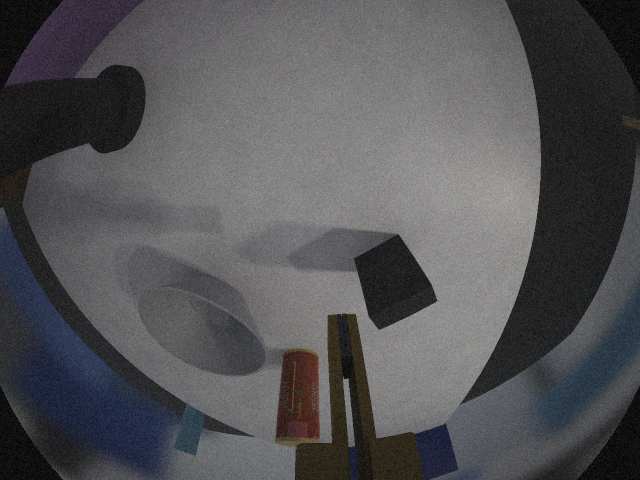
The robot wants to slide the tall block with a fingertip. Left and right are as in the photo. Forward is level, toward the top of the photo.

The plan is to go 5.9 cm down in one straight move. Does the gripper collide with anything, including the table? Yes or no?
No
